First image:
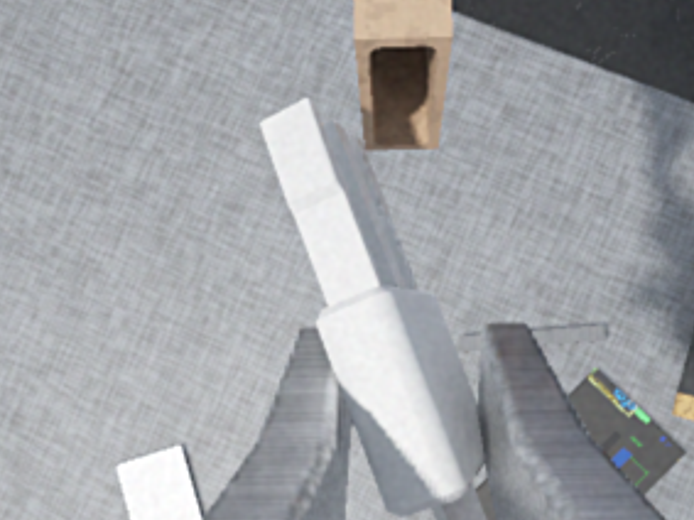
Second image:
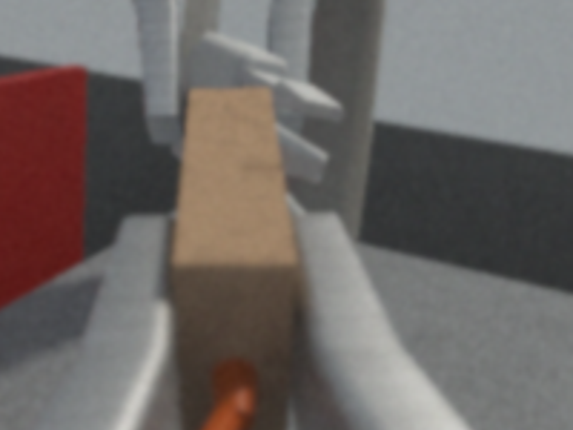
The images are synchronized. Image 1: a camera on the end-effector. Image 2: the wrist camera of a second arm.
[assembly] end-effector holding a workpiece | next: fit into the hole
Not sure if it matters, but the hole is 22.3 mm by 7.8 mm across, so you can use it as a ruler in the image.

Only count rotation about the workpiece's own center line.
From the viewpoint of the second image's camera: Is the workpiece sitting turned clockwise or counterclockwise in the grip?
clockwise
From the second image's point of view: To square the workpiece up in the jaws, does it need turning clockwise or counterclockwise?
counterclockwise
